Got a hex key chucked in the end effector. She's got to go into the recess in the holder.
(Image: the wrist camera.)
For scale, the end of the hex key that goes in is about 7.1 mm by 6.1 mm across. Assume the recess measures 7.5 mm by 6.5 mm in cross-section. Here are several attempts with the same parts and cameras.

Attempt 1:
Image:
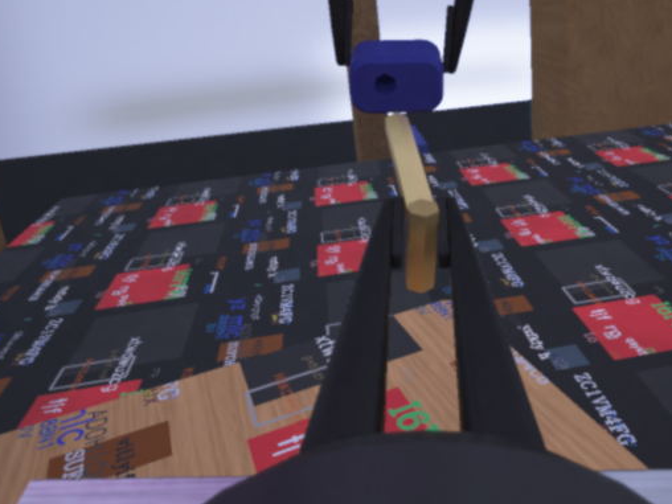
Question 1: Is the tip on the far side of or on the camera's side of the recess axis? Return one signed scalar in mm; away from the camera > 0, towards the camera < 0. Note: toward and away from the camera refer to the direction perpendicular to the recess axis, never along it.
1.4
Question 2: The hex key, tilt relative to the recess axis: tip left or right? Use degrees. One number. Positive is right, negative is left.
-6
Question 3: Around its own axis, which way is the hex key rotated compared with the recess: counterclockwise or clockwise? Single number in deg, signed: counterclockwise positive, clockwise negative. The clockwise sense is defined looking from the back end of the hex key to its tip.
-3
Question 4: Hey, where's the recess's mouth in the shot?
(385, 84)

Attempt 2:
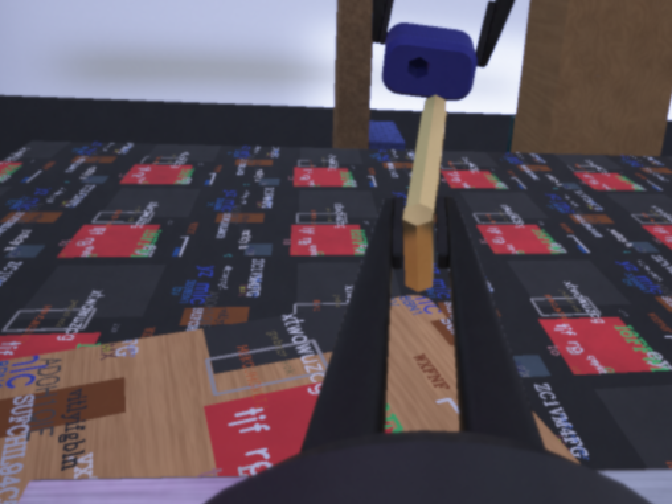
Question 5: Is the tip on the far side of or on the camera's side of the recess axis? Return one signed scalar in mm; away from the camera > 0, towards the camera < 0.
-0.4
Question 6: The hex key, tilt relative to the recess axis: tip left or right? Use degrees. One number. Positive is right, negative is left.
6
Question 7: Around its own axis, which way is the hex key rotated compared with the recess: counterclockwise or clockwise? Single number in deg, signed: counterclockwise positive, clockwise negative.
9
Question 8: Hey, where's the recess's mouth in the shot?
(418, 67)

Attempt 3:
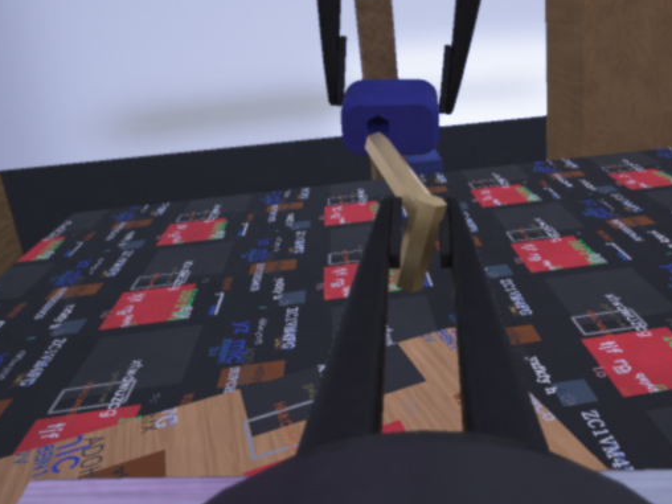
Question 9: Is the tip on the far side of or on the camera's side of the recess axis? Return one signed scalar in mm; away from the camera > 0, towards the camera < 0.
-0.1
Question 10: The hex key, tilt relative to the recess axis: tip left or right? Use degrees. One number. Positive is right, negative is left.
-14
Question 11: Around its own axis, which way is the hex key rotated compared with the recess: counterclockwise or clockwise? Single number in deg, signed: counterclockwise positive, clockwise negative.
-17
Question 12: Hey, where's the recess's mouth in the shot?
(378, 126)

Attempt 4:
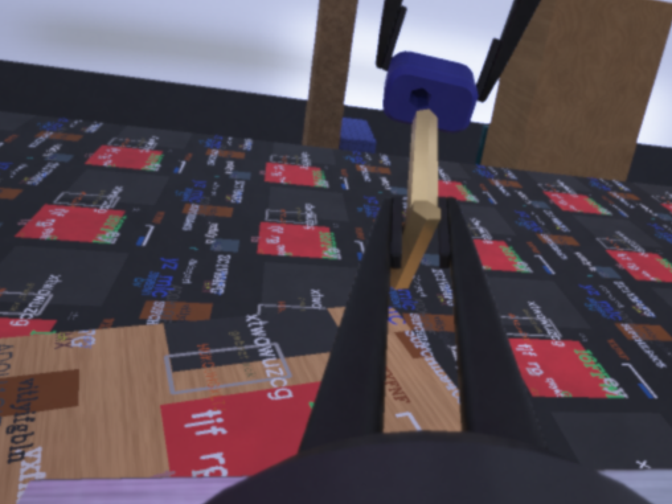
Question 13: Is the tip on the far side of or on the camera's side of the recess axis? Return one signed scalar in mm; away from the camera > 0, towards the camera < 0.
-4.7
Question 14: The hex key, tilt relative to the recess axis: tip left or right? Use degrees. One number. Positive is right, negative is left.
2
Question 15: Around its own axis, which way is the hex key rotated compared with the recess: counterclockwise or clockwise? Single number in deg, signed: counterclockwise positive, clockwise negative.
-6
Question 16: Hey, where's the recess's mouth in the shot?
(419, 98)

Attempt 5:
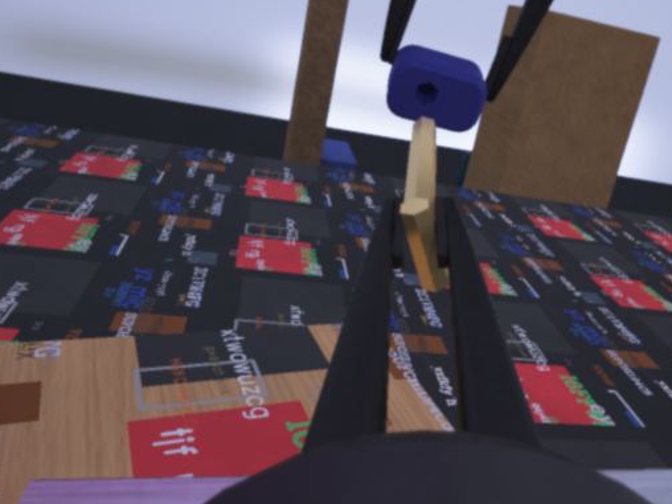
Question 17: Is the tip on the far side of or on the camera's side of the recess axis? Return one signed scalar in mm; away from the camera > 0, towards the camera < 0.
3.8
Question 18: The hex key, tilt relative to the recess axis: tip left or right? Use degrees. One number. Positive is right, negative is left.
3
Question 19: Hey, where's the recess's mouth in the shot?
(426, 93)

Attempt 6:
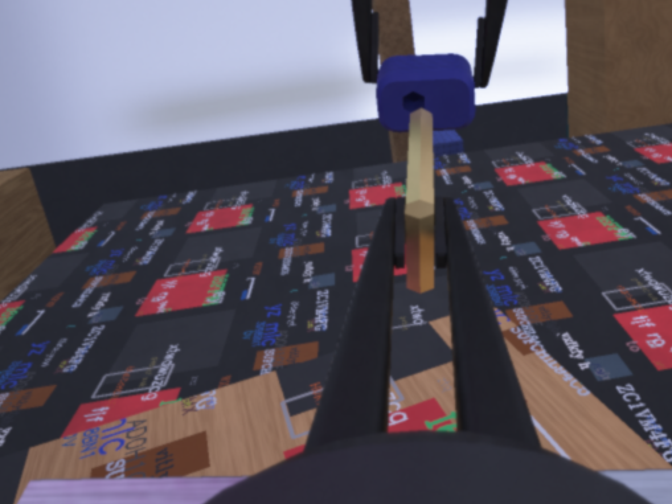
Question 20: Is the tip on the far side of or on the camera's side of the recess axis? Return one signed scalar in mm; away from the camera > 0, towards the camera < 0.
-0.6
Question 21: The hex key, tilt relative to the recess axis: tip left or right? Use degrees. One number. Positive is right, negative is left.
1
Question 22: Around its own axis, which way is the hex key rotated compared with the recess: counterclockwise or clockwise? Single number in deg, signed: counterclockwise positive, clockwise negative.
-2
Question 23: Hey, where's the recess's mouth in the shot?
(413, 102)

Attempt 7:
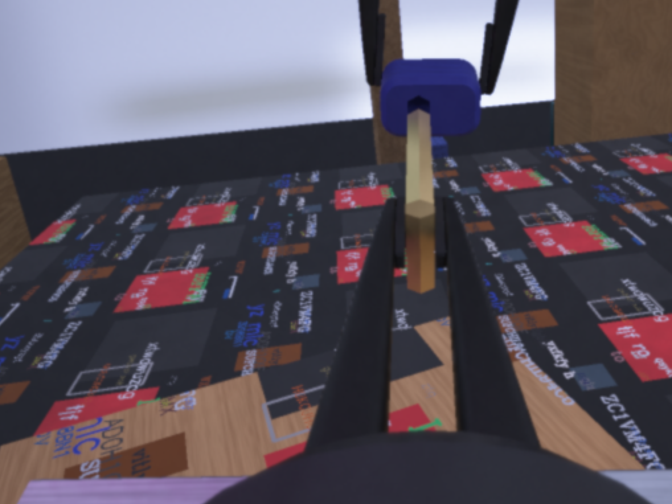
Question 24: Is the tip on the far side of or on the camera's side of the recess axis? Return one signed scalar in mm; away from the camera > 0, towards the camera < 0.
0.0
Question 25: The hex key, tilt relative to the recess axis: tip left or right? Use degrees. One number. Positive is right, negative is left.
0
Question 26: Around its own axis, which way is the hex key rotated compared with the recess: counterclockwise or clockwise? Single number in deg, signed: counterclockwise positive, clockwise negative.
0
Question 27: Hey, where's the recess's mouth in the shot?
(418, 107)

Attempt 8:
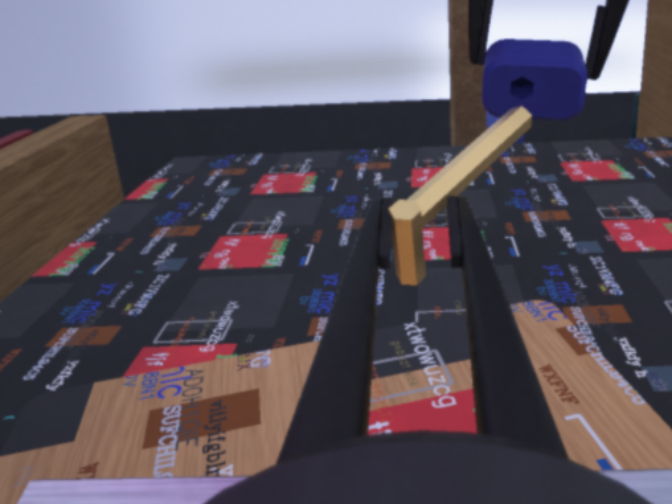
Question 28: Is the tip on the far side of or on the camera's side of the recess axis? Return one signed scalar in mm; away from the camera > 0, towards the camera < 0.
0.0
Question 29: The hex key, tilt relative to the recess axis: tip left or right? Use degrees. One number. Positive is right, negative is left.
31
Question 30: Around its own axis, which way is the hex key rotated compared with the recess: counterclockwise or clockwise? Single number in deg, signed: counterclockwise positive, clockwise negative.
0
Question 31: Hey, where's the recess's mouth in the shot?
(521, 88)
